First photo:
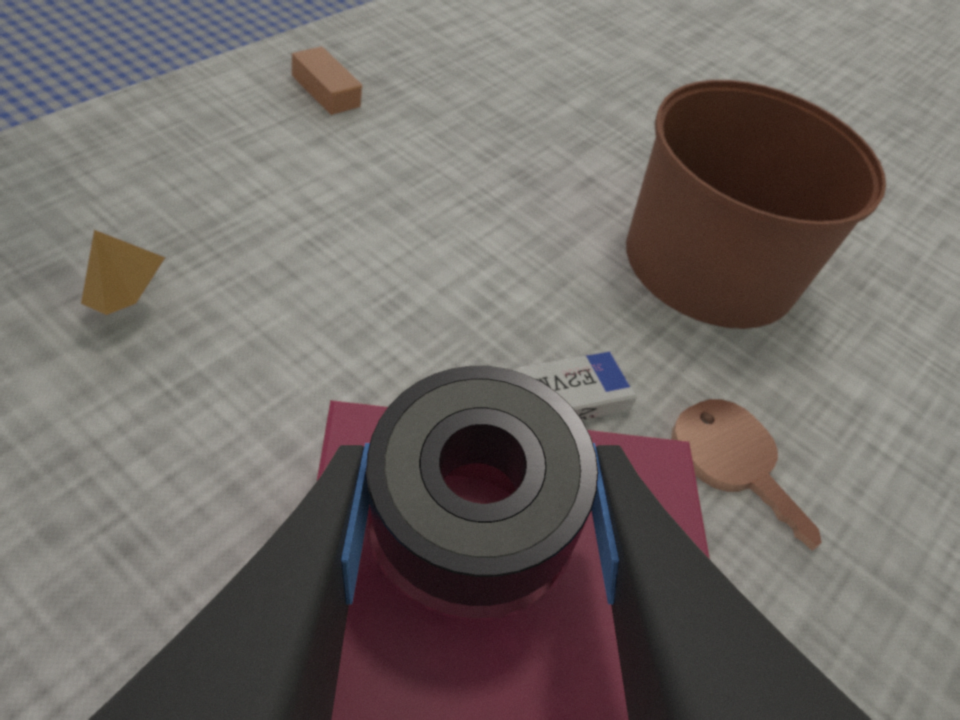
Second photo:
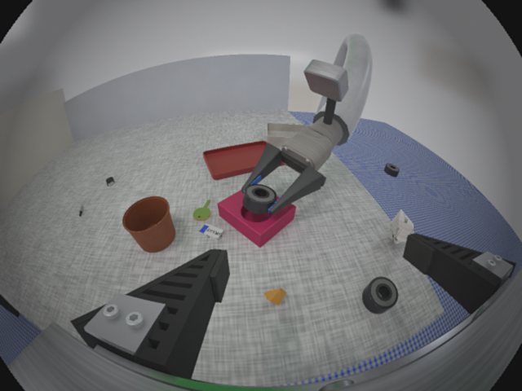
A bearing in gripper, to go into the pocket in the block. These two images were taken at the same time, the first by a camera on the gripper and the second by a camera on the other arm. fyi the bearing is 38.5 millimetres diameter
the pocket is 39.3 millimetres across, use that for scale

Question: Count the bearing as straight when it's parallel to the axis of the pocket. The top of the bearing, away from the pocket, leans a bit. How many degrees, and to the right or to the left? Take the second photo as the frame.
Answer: 10° to the right
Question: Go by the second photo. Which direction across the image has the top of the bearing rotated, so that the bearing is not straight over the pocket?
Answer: Right
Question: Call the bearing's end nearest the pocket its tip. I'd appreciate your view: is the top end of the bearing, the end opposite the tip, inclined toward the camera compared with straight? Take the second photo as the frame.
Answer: No
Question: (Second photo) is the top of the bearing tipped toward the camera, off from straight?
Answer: no
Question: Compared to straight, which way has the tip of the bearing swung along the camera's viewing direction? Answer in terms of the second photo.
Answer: Toward the camera
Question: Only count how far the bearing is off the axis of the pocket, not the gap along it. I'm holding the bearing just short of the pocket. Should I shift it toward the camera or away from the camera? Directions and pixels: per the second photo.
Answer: I should shift it toward the camera.
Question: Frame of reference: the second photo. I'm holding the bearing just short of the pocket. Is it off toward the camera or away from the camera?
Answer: It's off away from the camera.
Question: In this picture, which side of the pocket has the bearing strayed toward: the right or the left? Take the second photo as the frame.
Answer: It has strayed toward the right.
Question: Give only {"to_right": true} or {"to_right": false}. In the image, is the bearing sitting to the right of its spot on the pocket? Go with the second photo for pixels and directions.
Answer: {"to_right": true}
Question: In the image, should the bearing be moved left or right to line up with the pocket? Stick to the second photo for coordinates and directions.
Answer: Left
